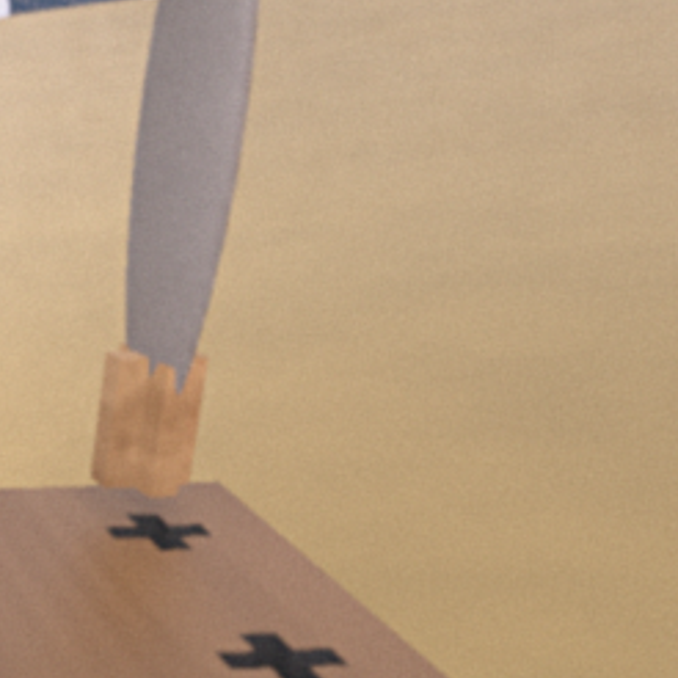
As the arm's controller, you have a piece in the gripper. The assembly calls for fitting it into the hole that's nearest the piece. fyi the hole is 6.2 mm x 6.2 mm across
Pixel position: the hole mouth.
(158, 531)

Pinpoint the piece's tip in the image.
(139, 481)

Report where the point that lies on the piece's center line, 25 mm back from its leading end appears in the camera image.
(196, 73)

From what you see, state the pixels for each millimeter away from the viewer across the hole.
5.7

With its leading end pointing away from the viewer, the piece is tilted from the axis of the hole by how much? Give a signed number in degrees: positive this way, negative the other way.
-1

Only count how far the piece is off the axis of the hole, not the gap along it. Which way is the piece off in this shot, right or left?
It's off to the left.

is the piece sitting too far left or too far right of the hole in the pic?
too far left

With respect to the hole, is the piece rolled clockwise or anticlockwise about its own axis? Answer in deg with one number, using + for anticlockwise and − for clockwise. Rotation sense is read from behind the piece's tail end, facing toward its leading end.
9

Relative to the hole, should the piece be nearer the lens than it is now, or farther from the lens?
Nearer

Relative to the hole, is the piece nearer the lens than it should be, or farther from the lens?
Farther

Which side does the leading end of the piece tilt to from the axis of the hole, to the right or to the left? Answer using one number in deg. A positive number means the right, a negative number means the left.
-2

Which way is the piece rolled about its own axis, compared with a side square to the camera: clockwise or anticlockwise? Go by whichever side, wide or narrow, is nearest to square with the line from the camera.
anticlockwise
